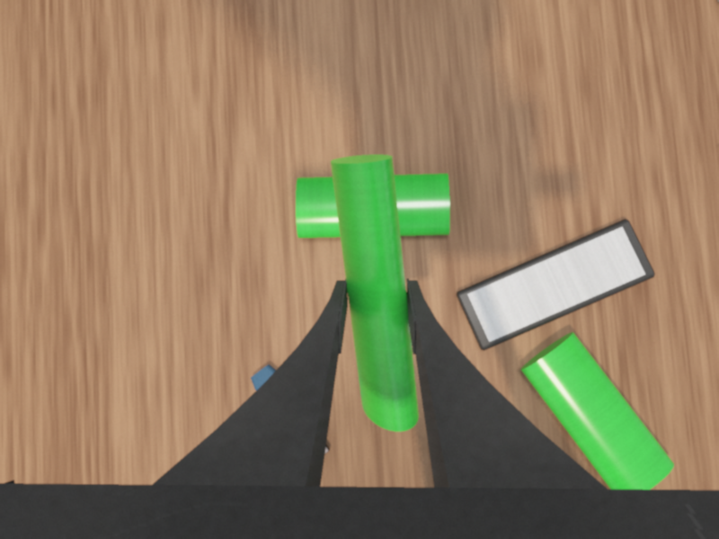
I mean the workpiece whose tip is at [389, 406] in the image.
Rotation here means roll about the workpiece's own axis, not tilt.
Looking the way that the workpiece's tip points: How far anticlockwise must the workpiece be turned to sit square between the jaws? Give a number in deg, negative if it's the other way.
-16
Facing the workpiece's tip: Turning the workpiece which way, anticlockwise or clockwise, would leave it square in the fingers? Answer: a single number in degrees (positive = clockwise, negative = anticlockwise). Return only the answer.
-16
